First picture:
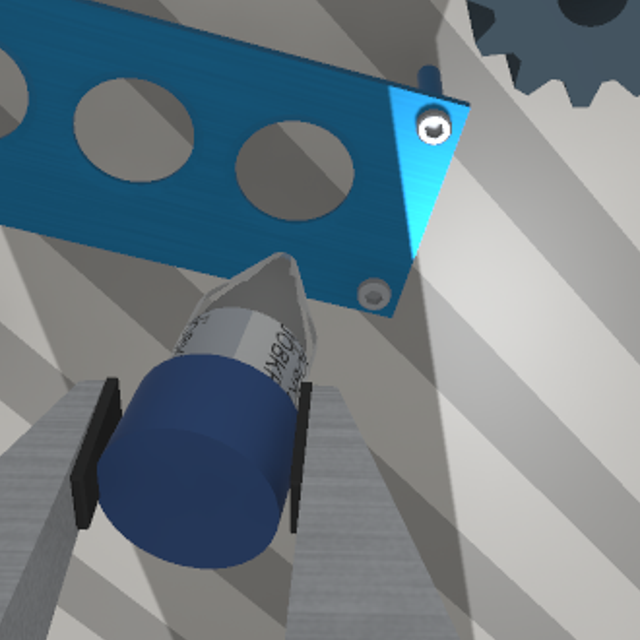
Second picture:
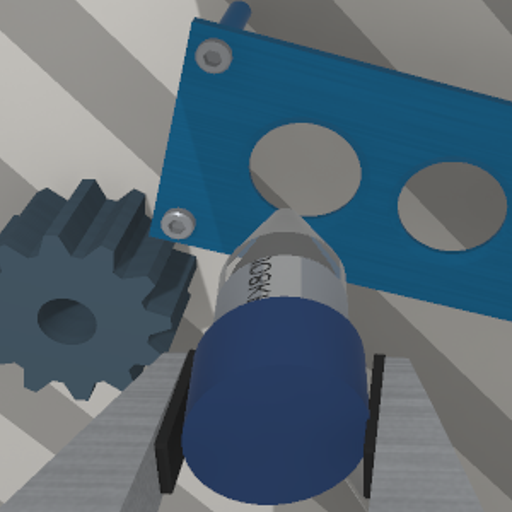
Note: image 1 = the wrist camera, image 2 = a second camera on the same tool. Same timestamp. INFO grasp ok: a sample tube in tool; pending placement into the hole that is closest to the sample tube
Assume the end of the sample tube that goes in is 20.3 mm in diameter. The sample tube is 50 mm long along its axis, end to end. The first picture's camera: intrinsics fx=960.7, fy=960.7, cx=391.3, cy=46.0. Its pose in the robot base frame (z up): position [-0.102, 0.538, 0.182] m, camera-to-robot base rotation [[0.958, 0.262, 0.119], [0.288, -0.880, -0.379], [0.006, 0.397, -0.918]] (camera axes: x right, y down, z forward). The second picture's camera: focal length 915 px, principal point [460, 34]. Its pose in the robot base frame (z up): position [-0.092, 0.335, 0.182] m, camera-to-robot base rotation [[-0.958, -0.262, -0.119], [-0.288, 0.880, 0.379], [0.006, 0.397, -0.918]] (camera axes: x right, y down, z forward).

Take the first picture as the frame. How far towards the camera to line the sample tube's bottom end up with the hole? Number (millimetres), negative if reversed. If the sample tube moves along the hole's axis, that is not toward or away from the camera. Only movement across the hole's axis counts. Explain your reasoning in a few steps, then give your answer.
The first picture: tip at [282, 264], hole at [293, 176]
The second picture: tip at [285, 219], hole at [304, 175]
Let g be the gap along the axis, d the offset away from the first picture's camera, and s the offset to the right in the first picture
s ≈ 0.6 mm
In the first picture it looks 15.2 mm out along the axis: 0.52 g + 0.85 d = 15.2
In the second picture it looks 8.5 mm out along the axis: 0.55 g - 0.83 d + 0.1 s = 8.5
Solving: g = 22.0 mm, d = 4.4 mm
Answer: 4.4
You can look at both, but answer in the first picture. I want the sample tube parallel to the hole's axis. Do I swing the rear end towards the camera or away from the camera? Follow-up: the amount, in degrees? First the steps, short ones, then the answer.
If it were straight, the sample tube would be seen about 37° from end-on
It's seen about 39° from end-on
Its rear end leans 39 - 37 = 2° away from the camera, so its tip points towards the camera
Answer: 2° towards
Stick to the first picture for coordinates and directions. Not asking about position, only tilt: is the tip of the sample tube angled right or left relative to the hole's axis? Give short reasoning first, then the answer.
Tip at [282, 264]
30 mm back along its center line: [231, 388]
If it were straight, that would be at [262, 389]
The difference has a component of 30.3 px left
At about 6.91 px/mm, that's 30.3 / 6.91 = 4.4 mm
Its rear end leans asin(4.4 / 30) = 8° that way, so its tip points right
Answer: right
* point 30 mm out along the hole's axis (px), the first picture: [277, 271]
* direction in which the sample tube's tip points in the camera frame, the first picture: [0.14, -0.40, 0.91]
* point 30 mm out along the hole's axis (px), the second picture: [278, 267]
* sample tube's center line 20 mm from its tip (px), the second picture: [282, 291]
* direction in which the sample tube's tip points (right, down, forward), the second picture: [-0.16, -0.39, 0.91]
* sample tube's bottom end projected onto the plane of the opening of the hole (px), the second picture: [303, 156]
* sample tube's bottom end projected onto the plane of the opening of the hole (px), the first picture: [293, 196]
